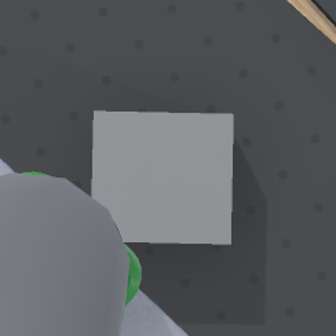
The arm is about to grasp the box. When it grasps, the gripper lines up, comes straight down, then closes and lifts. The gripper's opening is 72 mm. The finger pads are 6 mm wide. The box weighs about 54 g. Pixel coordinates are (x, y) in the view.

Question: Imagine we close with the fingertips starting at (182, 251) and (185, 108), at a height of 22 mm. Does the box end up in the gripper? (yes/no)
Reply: yes
